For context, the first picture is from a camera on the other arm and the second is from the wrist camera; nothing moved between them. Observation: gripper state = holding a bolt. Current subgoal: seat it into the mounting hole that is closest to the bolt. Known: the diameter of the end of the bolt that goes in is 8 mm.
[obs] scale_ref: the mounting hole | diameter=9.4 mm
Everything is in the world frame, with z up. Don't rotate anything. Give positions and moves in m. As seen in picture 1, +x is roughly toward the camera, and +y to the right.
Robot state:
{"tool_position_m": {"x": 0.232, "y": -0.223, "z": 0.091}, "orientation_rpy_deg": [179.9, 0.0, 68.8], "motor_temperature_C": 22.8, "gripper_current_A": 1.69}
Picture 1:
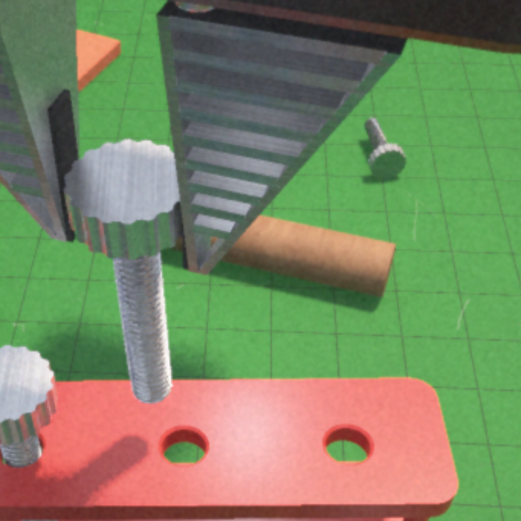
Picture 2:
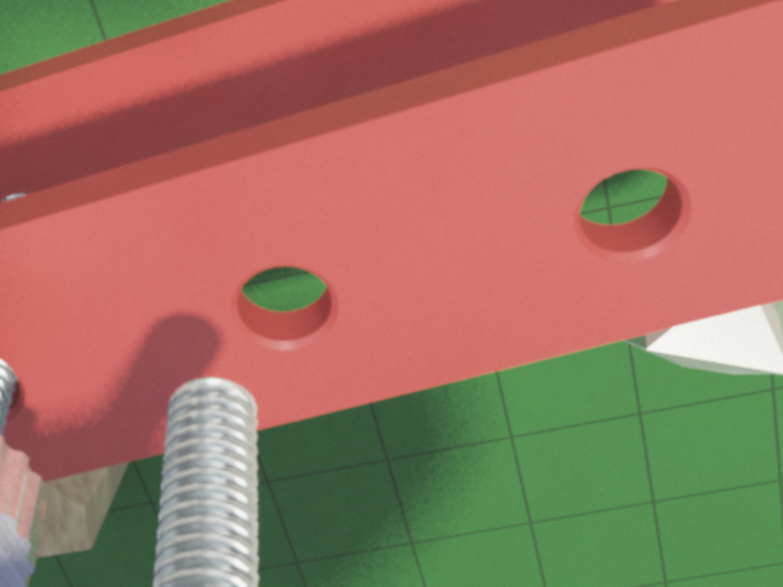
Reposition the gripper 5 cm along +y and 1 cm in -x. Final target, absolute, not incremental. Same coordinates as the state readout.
{"x": 0.222, "y": -0.173, "z": 0.091}

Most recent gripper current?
1.69 A

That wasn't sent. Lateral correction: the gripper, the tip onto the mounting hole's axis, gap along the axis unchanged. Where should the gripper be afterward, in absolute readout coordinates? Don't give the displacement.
{"x": 0.235, "y": -0.217, "z": 0.091}
